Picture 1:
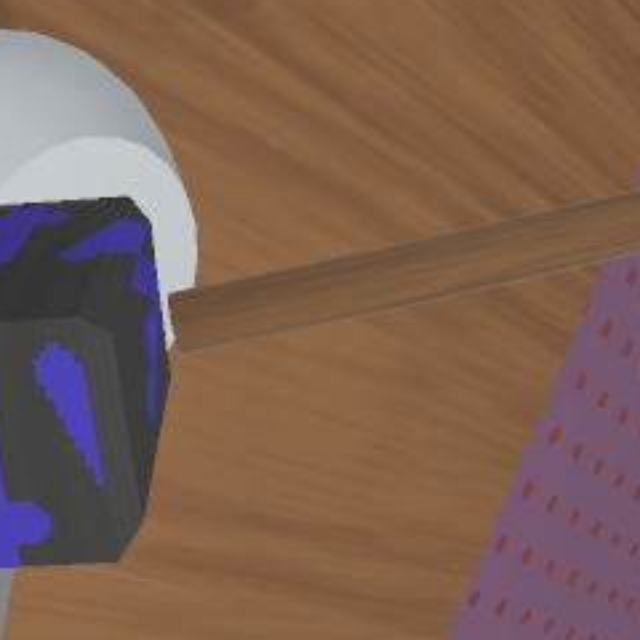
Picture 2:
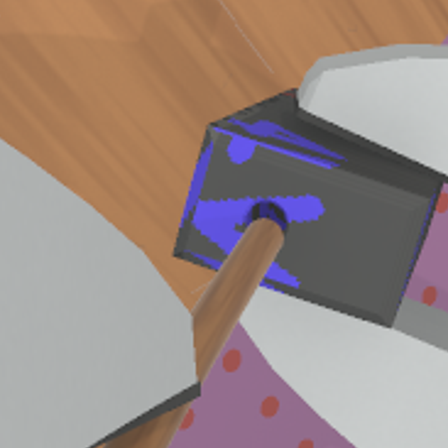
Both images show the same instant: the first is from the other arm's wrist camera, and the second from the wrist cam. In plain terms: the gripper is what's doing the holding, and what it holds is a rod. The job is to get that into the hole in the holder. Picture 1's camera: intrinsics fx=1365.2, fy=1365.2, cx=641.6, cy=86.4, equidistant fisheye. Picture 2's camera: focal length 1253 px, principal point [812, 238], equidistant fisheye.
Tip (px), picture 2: [264, 237]
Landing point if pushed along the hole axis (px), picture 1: [147, 325]
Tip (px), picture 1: [176, 323]
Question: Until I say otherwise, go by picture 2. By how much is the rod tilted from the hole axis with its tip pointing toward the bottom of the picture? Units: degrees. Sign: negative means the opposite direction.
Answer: -8.1
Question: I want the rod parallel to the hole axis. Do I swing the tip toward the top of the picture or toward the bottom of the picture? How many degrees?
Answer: Down, 8.1 degrees
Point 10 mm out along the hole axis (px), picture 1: [300, 324]
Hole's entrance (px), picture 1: [150, 335]
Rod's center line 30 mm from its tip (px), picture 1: [624, 224]
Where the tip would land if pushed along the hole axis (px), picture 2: [268, 233]
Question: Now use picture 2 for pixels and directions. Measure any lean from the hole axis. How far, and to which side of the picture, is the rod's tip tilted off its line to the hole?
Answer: 1.7° to the right
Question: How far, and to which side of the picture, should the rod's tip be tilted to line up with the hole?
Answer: 1.7° to the left
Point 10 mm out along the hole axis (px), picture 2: [245, 241]
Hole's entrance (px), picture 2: [265, 223]
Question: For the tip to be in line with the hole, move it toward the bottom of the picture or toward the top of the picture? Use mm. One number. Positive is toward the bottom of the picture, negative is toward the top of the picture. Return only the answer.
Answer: -1.1
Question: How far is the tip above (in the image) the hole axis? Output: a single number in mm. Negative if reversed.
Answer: -1.1
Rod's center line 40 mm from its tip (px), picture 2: [155, 414]
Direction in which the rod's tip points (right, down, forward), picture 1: [-0.96, 0.21, -0.19]
